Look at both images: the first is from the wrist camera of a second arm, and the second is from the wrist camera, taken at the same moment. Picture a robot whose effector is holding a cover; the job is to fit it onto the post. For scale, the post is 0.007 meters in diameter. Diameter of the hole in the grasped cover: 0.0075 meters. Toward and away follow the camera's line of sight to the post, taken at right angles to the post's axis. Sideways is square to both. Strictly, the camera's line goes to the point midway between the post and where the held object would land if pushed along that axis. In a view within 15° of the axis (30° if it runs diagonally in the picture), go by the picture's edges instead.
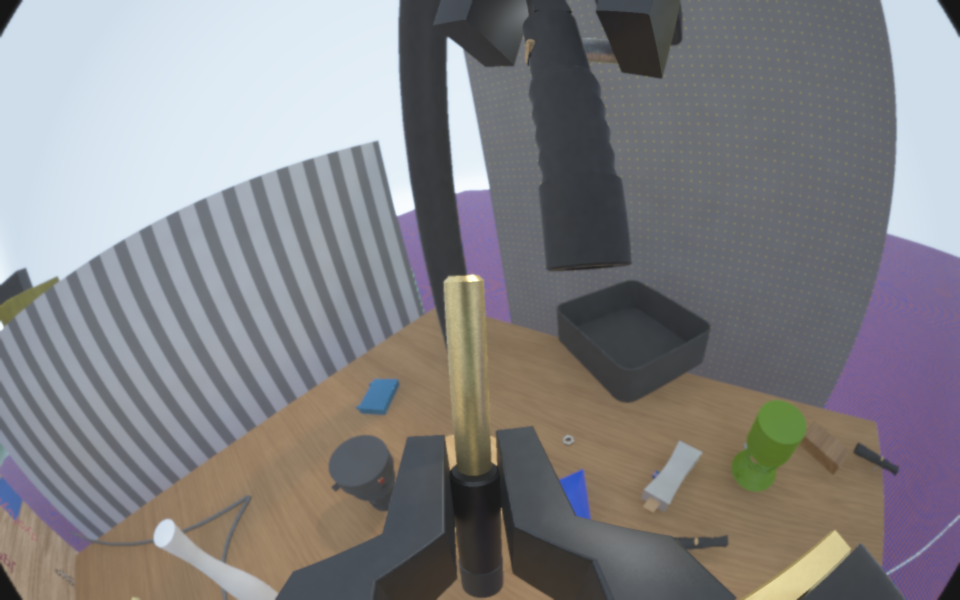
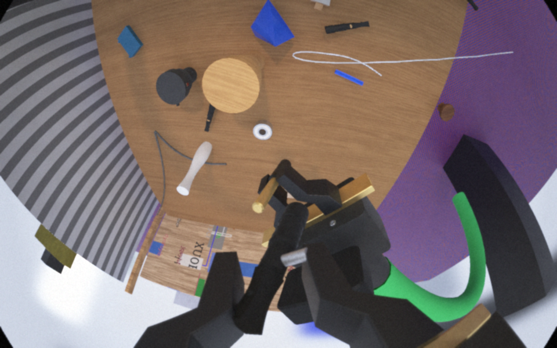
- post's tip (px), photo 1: [463, 275]
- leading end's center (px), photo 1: [589, 267]
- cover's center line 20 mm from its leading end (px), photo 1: [573, 138]
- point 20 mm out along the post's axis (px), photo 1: [458, 164]
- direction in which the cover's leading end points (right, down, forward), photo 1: [0.07, 1.00, 0.02]
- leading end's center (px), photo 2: [297, 212]
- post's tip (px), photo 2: [257, 208]
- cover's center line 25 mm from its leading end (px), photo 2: [284, 241]
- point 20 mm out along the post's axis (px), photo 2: [243, 229]
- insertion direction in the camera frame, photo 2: [0.23, -0.36, 0.90]
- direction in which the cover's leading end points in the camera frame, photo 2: [0.29, -0.32, 0.90]
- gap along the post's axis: 0.5 mm
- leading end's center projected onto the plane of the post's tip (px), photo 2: [297, 211]
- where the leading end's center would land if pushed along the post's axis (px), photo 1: [589, 271]

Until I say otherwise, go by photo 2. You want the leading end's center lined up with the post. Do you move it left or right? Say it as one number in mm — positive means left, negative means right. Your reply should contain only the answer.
20.1

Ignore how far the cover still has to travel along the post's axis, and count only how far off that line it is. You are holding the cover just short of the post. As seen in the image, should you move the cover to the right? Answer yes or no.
No

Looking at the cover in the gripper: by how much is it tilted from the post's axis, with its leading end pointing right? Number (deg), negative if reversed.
3.7

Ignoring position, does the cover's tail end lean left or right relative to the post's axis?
left

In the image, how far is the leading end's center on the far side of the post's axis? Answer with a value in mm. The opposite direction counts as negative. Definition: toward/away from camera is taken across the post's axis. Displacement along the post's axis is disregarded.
-9.1

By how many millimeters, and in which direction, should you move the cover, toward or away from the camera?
9.1 mm away from the camera

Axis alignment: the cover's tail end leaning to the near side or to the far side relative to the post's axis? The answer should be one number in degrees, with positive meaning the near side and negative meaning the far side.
0.6

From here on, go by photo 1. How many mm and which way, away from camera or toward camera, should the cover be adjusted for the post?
9.6 mm away from the camera.
